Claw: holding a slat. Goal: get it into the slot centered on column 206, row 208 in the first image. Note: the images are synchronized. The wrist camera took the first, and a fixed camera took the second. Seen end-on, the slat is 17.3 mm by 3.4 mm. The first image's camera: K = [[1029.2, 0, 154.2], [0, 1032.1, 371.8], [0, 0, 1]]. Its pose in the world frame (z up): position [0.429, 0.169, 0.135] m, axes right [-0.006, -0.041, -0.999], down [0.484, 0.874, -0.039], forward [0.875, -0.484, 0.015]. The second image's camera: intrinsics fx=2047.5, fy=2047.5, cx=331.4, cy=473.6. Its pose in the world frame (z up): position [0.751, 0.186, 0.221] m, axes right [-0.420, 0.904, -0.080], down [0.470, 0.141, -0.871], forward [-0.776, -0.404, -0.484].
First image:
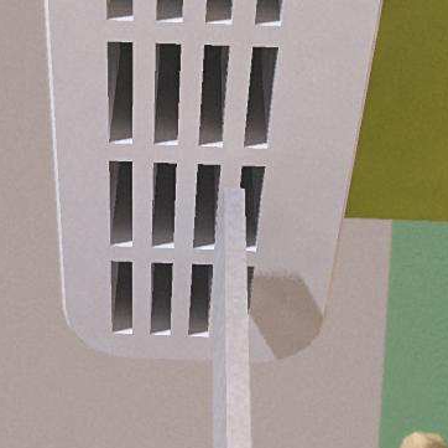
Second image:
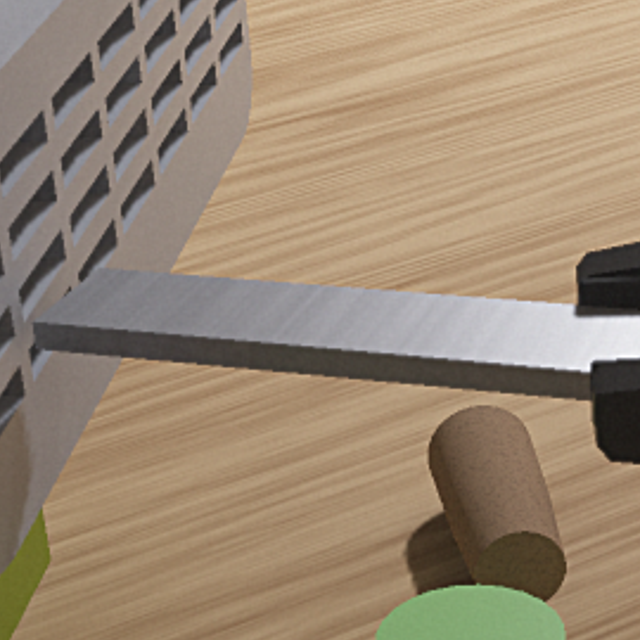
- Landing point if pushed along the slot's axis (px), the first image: (227, 213)
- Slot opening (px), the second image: (43, 274)
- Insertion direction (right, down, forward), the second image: [-0.98, -0.01, 0.17]
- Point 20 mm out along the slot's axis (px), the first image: (206, 282)
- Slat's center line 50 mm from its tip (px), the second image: (484, 343)
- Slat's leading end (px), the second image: (67, 307)
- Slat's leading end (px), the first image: (228, 222)

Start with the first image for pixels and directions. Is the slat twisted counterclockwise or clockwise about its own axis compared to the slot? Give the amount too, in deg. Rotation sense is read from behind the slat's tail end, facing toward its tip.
Clockwise, 3°

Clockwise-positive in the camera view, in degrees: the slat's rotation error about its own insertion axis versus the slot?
3°
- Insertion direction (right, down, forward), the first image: [0.04, -0.71, 0.71]
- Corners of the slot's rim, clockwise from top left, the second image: (61, 228), (66, 258), (24, 322), (18, 290)
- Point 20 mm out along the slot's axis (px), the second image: (212, 272)

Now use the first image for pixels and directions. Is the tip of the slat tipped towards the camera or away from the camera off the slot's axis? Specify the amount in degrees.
Towards, 11°

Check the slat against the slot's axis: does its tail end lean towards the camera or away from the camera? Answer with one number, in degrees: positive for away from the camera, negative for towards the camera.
11
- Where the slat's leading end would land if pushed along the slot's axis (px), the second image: (45, 307)
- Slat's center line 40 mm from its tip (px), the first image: (230, 420)

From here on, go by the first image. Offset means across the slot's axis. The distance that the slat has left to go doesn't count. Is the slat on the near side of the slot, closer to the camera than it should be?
No

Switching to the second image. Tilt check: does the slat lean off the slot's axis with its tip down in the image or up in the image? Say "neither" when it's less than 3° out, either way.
Up

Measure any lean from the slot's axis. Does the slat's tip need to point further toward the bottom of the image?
Yes
